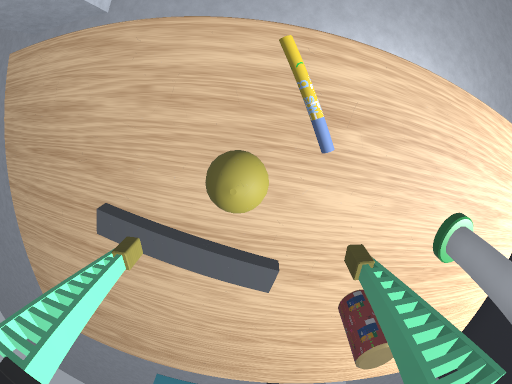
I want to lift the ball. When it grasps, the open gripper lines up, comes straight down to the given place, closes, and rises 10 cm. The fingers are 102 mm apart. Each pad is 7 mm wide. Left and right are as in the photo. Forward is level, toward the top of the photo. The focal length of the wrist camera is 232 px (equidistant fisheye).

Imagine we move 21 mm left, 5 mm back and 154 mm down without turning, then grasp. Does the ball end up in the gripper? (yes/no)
yes

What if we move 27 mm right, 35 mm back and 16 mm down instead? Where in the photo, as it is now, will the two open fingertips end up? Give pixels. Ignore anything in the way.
[205, 283] and [366, 282]

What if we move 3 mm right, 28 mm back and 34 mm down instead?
[175, 255] and [326, 260]

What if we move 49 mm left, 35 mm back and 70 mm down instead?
[137, 234] and [251, 241]

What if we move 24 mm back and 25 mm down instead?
[167, 258] and [327, 263]

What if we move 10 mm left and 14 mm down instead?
[137, 231] and [319, 239]

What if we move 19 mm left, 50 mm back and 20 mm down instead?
[146, 289] and [293, 300]

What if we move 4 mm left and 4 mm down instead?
[139, 241] and [336, 249]

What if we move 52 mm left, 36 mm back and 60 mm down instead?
[130, 241] and [247, 249]
